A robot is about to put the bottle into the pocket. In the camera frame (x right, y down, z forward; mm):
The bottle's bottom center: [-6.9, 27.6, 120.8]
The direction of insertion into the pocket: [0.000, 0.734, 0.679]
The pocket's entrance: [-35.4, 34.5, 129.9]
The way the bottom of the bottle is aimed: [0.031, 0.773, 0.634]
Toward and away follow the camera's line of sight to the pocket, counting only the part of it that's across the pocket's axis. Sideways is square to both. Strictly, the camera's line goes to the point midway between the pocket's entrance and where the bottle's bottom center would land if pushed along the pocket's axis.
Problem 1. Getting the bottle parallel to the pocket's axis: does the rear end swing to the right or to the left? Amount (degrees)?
1° right
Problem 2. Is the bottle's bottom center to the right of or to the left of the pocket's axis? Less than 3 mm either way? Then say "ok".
Right
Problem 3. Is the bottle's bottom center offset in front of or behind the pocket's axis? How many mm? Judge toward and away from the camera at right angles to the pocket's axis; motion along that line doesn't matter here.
10.1 mm in front
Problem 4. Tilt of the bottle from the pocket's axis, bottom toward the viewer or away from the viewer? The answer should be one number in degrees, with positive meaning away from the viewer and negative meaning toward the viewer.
-4
